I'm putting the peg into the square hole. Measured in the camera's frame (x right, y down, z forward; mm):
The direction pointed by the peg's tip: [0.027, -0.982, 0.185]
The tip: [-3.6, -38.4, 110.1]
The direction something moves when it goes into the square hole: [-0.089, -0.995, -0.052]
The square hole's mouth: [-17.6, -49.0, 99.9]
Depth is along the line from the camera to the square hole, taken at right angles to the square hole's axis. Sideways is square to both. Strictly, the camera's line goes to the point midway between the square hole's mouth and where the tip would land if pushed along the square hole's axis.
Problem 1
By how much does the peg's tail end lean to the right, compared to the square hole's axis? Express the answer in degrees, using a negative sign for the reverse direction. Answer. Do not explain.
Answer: -7
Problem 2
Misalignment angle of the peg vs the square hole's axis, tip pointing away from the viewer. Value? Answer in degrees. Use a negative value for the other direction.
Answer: 13
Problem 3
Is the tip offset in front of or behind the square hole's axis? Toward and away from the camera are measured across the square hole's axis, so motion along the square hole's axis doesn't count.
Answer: Behind
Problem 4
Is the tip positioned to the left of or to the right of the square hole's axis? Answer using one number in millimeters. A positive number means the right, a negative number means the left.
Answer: 13.6
